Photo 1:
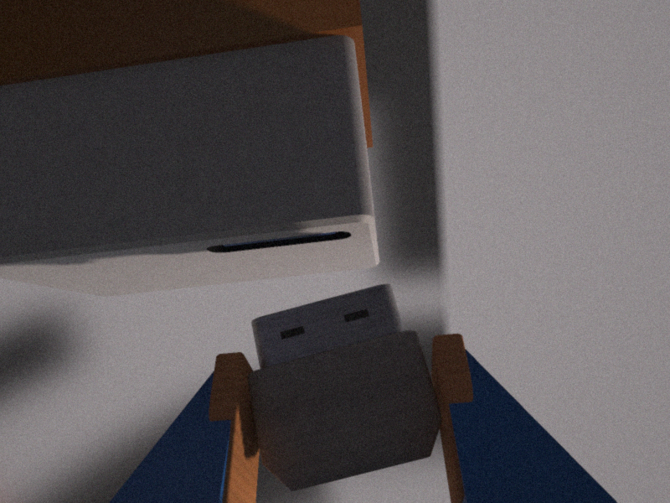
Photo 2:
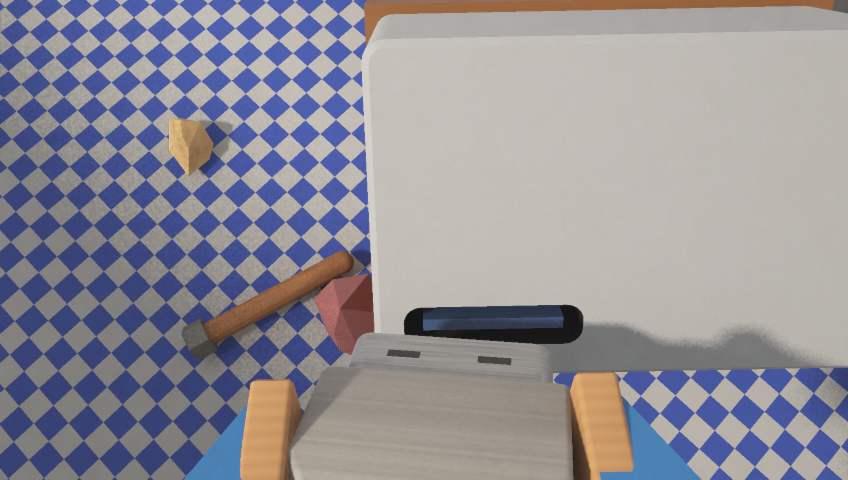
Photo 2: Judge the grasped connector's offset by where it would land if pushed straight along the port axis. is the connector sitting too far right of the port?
no

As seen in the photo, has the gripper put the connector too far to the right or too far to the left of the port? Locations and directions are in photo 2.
It has put it too far to the left.

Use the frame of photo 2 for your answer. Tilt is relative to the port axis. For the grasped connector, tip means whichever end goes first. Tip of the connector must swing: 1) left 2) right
1

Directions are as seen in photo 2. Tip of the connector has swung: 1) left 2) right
2

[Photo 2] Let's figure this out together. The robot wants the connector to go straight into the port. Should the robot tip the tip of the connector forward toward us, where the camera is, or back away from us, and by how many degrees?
Back away from us, 5 degrees.

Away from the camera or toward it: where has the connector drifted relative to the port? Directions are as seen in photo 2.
Toward it

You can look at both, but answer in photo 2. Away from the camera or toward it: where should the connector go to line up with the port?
Away from it

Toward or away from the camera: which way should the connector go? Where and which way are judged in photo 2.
Away from the camera
